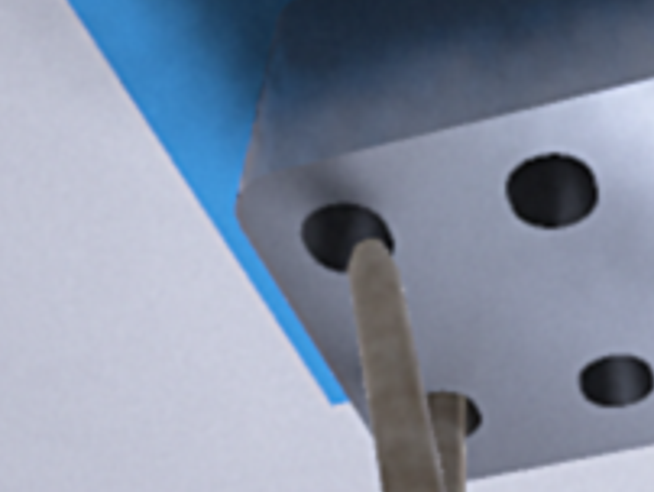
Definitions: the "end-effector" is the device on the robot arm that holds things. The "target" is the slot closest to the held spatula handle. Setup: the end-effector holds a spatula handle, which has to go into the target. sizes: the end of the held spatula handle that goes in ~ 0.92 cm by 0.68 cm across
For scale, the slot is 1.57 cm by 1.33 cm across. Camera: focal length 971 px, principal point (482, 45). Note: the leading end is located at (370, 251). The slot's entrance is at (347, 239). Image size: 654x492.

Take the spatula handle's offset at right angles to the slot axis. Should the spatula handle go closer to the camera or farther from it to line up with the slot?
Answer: Farther

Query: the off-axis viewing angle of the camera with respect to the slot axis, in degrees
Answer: 48

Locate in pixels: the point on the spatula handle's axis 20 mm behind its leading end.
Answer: (392, 372)

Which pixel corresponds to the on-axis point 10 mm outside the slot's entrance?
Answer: (342, 292)

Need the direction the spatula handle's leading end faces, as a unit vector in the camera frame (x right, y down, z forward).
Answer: [-0.23, -0.62, 0.75]

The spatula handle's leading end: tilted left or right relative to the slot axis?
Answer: Left

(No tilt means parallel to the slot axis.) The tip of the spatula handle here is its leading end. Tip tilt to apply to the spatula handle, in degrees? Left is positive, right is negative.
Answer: -11°

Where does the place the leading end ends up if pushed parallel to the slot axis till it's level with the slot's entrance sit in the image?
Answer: (372, 229)

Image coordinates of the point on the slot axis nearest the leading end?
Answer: (345, 261)

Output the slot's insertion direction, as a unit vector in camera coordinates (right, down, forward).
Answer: [-0.04, -0.59, 0.81]
